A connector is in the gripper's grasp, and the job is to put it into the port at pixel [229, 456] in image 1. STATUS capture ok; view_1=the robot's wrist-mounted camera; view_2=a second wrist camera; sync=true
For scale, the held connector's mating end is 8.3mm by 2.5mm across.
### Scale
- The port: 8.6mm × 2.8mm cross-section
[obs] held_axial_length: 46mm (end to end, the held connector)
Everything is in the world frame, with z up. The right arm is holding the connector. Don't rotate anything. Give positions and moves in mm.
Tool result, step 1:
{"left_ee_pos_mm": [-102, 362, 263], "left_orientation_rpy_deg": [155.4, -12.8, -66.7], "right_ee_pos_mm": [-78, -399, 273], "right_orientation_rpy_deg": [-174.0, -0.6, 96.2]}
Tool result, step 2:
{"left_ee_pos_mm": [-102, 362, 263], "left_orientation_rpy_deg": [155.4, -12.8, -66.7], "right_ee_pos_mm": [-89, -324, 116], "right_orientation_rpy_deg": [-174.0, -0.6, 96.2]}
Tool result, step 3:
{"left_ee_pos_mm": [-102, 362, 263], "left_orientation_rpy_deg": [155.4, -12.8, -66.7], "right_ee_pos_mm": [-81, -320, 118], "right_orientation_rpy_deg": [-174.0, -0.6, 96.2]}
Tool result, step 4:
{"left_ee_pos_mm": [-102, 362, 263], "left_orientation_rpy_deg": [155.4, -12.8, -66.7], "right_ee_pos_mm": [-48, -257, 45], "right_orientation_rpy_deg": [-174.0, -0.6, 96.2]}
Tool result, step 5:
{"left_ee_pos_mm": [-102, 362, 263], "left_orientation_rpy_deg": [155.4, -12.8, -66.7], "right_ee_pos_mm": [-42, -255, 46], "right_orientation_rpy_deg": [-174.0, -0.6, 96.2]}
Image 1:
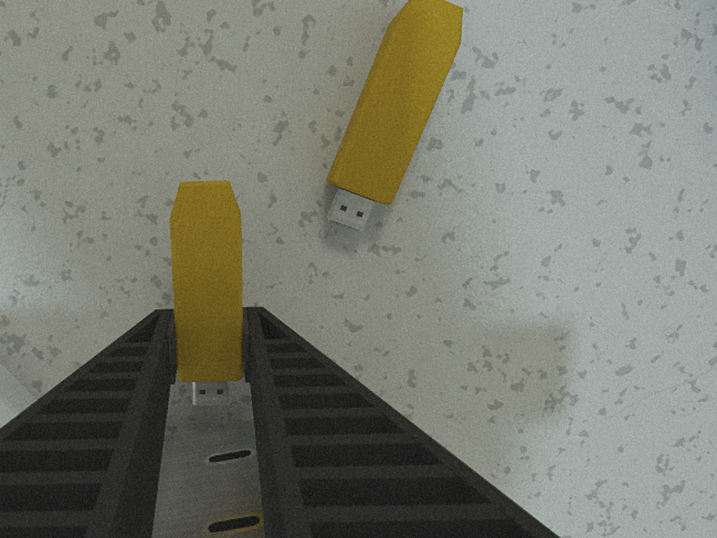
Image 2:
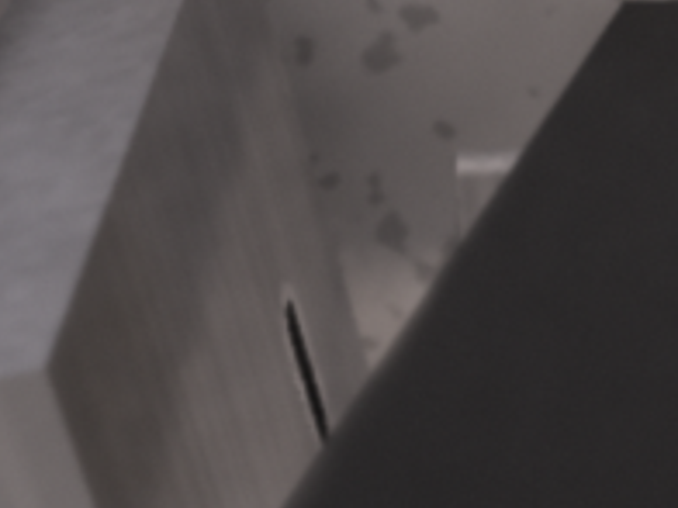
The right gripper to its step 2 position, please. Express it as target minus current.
[-47, -69, 70]
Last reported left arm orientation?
[155.4, -12.8, -66.7]
